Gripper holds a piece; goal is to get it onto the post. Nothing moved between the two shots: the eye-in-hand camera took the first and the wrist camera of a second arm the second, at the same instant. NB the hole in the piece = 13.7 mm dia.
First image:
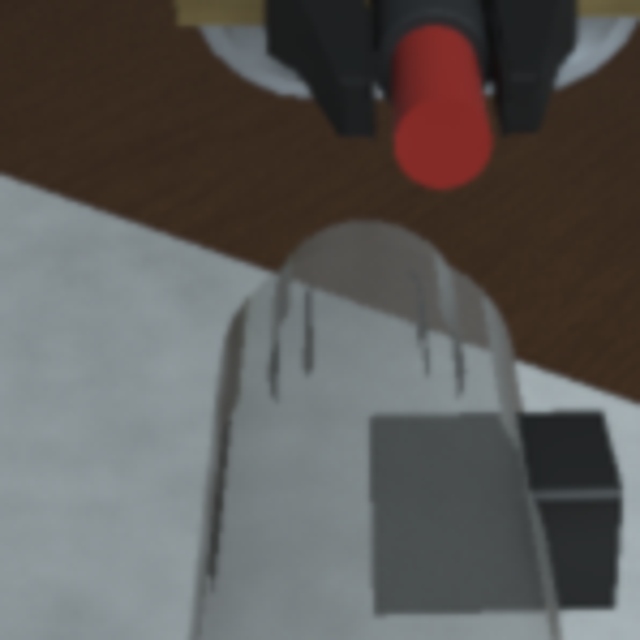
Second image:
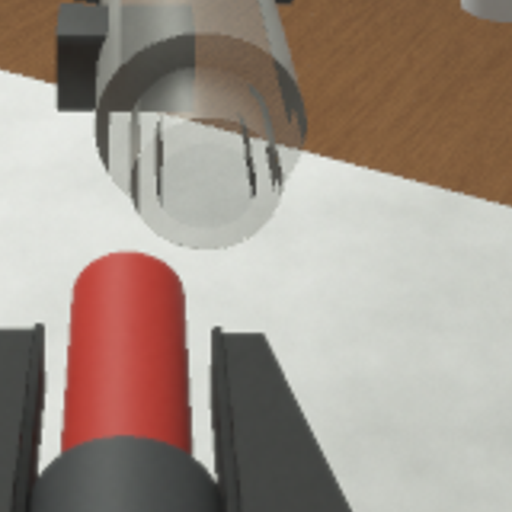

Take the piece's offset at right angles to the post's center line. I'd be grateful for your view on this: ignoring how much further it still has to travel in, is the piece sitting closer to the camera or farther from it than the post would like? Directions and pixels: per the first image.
farther
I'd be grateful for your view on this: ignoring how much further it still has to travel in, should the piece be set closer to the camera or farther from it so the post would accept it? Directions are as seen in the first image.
closer
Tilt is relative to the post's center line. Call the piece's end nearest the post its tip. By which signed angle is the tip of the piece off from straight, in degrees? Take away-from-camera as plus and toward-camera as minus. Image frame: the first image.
-2°
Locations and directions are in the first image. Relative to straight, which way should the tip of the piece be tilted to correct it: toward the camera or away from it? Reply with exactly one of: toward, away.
away
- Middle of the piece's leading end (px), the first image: [364, 301]
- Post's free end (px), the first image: [443, 143]
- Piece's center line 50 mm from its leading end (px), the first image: [372, 576]
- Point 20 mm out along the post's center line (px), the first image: [451, 206]
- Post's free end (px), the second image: [128, 297]
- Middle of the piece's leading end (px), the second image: [206, 186]
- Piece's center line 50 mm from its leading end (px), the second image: [189, 35]
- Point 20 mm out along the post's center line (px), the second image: [129, 196]
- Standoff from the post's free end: 32 mm
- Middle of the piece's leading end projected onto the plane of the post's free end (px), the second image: [220, 343]
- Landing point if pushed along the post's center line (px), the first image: [363, 189]
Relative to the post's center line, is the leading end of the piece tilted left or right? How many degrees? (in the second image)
0 deg
